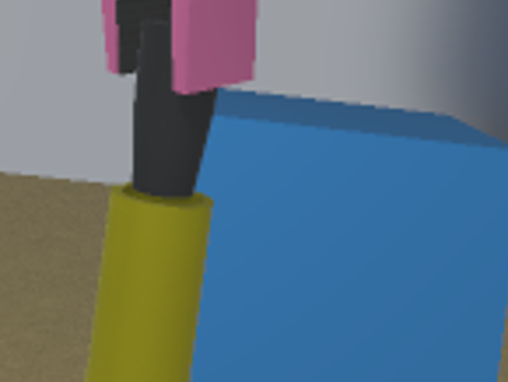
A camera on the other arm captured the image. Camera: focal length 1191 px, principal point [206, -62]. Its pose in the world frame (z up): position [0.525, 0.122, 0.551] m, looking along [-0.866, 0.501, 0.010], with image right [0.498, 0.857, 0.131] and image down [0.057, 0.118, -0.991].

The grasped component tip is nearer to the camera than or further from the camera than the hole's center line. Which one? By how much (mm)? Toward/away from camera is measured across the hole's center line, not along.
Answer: Unclear from this view: probably between 15 mm nearer and 4 mm further. A closer look or another angle would help.
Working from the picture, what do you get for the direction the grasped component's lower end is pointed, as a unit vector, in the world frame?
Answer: [-0.01, 0.00, -1.00]
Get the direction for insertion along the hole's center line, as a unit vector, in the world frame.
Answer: [0.00, 0.00, -1.00]
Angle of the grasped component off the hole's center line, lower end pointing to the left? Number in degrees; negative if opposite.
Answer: 0
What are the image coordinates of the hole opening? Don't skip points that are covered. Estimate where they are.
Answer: [162, 194]
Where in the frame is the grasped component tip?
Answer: [162, 190]
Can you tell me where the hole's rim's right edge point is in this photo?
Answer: [202, 200]
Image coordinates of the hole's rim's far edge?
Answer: [163, 186]
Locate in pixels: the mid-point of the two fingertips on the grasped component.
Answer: [179, 75]
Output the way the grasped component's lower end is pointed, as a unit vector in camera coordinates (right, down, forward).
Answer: [-0.13, 0.99, 0.00]
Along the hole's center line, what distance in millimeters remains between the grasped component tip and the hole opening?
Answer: 1 mm
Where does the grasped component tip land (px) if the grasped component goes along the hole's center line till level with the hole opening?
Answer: [162, 194]
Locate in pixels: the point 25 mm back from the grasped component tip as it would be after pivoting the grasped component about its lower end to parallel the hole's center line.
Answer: [175, 97]
